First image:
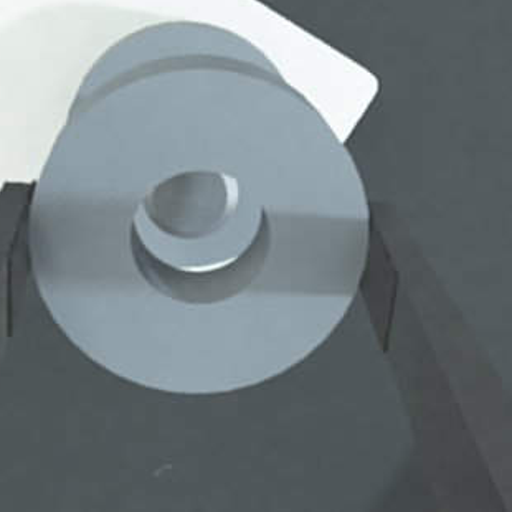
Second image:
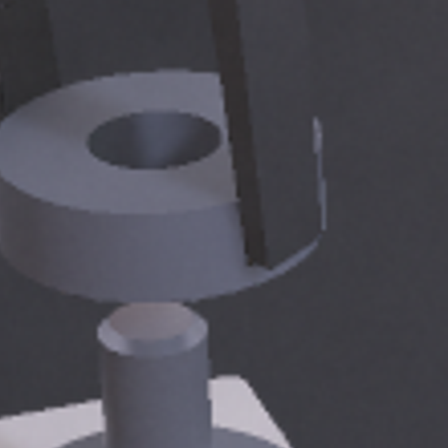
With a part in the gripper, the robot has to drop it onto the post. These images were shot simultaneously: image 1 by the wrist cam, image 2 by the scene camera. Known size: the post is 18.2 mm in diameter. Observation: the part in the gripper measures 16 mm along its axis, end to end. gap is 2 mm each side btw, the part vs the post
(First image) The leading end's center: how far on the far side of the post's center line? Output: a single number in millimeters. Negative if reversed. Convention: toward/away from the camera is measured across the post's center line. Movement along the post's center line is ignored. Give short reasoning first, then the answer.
The first image: leading end at [197, 210], post at [190, 196]
The second image: leading end at [159, 227], post at [151, 319]
Let g be the gap along the axis, d the offset away from the first image's camera, and s the offset to the right in the first image
s ≈ 1.1 mm
In the first image it looks 2.5 mm out along the axis: 0.27 g + 0.96 d - 0.01 s = 2.5
In the second image it looks 15.2 mm out along the axis: 0.88 g - 0.38 d - 0.29 s = 15.2
Solving: g = 16.7 mm, d = -2.1 mm
=> -2.1
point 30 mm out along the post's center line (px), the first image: [194, 246]
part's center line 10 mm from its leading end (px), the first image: [199, 227]
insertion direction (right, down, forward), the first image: [-0.07, -0.30, 0.95]
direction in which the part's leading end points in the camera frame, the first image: [-0.07, -0.30, 0.95]
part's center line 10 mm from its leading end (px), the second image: [156, 172]
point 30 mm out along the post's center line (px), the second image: [142, 158]
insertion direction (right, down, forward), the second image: [0.08, 0.91, 0.41]
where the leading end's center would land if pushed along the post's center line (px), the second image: [164, 316]
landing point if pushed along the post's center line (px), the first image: [194, 184]
